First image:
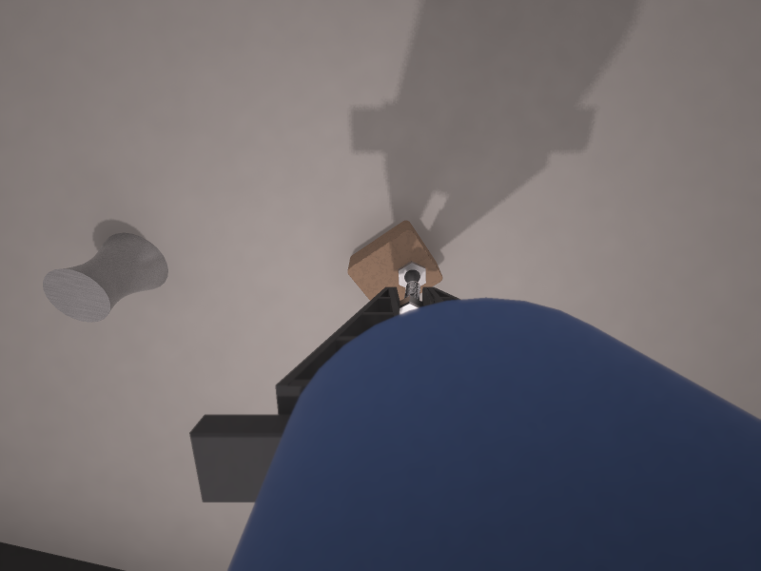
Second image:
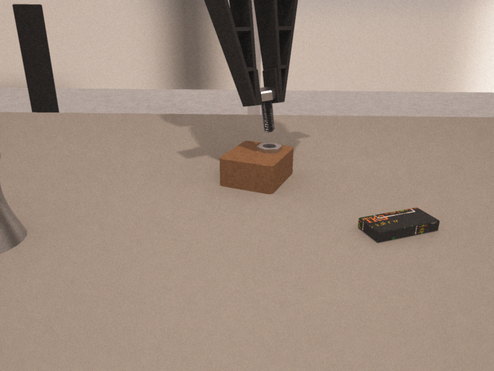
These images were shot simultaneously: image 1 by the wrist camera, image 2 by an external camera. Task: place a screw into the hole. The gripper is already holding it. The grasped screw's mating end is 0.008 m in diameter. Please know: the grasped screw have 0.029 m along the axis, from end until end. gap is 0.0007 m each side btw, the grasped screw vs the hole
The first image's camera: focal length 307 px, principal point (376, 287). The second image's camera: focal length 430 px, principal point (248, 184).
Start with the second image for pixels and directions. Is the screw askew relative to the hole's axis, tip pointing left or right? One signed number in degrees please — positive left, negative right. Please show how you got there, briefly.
Tip at (269, 130)
20 mm back along its center line: (266, 102)
If it were straight, that would be at (270, 101)
The difference has a component of 3.9 px left
At about 1.49 px/mm, that's 3.9 / 1.49 = 2.6 mm
Its tail end leans asin(2.6 / 20) = 7° that way, so its tip points right
=> -7

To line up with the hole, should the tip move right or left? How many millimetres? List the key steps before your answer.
Tip at (269, 130), hole at (269, 145)
Gap along the axis ≈ 11.2 mm
Pushed straight in, it lands at (269, 146)
Its miss has a component of 0.3 px left
Scale that way ≈ 1.43 px/mm
Offset = 0.3 / 1.43 = 0.2 mm
=> right, 0.2 mm

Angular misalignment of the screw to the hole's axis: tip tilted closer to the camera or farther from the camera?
farther
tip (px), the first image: (413, 286)
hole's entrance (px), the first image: (412, 277)
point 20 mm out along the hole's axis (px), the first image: (416, 293)
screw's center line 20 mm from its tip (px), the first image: (411, 305)
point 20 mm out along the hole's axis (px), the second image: (270, 117)
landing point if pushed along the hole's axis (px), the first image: (411, 277)
